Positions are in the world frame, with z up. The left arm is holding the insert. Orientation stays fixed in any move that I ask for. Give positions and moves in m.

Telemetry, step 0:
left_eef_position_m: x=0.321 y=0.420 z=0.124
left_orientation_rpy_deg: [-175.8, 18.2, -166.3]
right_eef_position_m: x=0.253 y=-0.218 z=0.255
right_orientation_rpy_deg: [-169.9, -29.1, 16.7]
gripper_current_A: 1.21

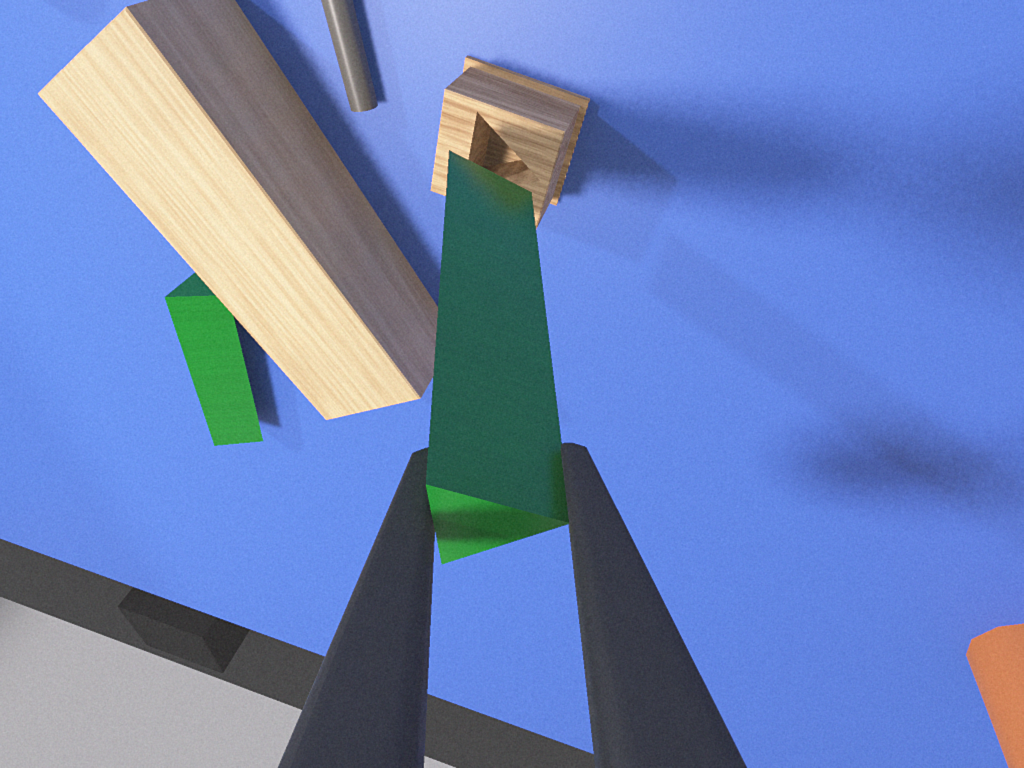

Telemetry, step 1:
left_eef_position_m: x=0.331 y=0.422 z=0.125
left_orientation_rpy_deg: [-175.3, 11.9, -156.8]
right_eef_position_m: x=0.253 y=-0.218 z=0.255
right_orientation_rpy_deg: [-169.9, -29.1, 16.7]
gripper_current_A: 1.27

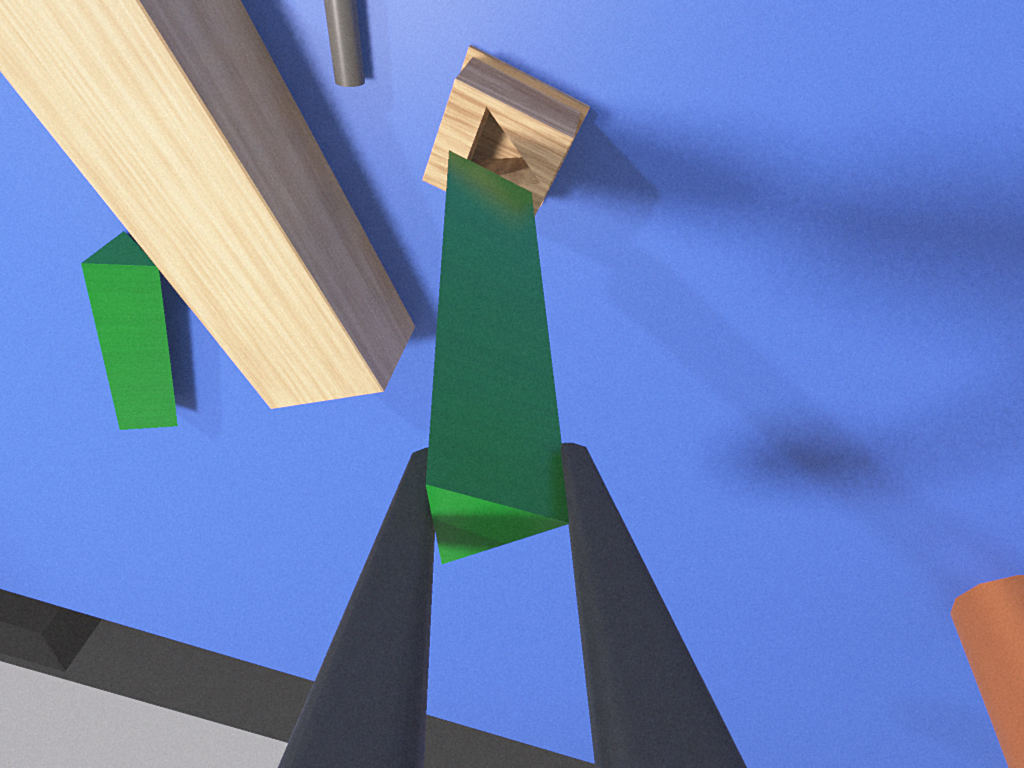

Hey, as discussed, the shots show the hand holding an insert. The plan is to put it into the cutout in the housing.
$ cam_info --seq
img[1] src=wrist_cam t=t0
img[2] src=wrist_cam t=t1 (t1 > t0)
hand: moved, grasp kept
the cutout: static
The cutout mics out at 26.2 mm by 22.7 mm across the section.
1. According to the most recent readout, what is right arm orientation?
[-169.9, -29.1, 16.7]
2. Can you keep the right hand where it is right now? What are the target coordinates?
x=0.253 y=-0.218 z=0.255
